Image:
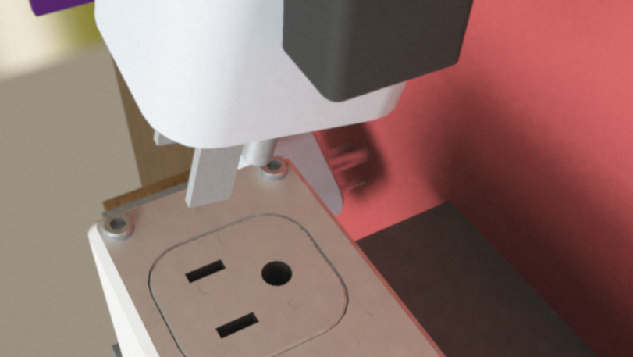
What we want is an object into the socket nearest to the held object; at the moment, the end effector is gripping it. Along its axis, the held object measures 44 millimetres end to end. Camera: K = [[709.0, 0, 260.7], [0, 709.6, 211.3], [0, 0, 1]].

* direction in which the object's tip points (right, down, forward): [-0.21, 0.65, 0.73]
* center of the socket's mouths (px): (247, 286)
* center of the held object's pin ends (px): (221, 164)
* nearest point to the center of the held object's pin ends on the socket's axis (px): (244, 181)
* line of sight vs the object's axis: 46 degrees
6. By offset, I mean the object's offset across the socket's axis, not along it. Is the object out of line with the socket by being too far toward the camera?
No
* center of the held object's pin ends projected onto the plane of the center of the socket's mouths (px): (228, 269)
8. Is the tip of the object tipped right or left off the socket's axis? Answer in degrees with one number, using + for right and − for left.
-12
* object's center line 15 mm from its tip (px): (240, 86)
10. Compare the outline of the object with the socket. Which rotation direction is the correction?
Counterclockwise
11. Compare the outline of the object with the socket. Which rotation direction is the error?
Clockwise
